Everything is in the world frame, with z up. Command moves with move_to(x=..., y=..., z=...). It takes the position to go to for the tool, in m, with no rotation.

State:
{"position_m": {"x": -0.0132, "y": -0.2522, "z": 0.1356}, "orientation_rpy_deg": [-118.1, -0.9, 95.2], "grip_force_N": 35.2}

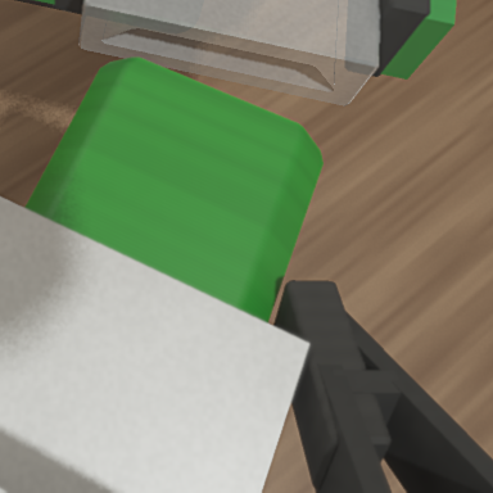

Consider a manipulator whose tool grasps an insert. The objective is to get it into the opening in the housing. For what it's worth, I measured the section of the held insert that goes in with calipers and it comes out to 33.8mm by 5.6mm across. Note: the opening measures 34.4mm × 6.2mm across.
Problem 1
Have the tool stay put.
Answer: move_to(x=-0.0132, y=-0.2522, z=0.1356)
